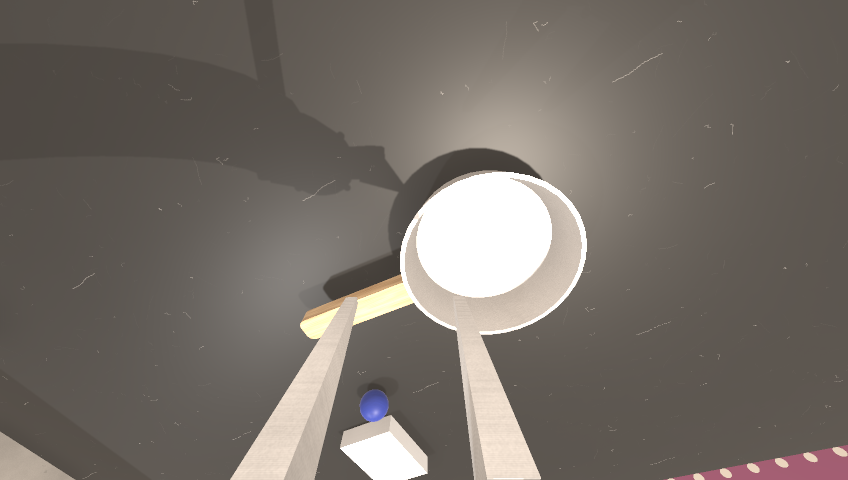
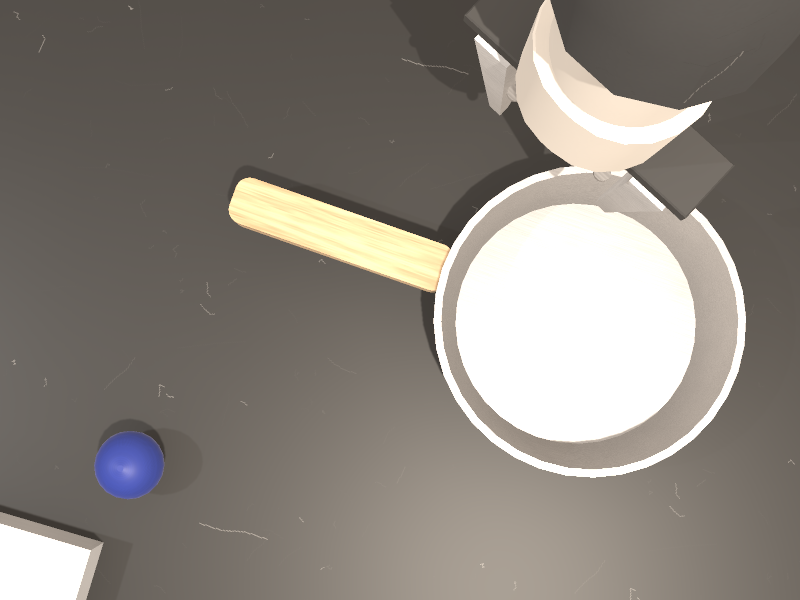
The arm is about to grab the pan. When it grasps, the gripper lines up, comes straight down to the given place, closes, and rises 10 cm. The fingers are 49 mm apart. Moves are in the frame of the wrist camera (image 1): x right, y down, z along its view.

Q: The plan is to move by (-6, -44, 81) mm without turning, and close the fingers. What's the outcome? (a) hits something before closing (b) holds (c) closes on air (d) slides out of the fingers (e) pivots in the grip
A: e

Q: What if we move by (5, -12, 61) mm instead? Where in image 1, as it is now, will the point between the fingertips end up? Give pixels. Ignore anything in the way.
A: (417, 265)

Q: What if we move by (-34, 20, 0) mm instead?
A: (338, 339)

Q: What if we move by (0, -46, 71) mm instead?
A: (411, 219)

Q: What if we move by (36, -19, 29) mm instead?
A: (467, 259)

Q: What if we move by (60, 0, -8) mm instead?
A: (527, 302)

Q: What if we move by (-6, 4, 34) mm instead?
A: (398, 294)

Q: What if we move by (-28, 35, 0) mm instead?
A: (350, 368)

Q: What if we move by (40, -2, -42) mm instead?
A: (506, 316)
